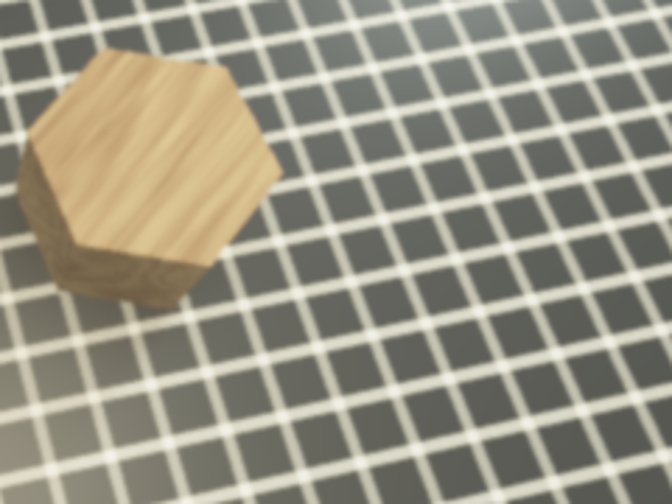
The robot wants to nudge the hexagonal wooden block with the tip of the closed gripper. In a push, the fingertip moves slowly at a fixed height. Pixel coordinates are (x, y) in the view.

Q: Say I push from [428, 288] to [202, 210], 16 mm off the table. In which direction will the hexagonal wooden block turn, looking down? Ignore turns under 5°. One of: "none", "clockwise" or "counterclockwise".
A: none
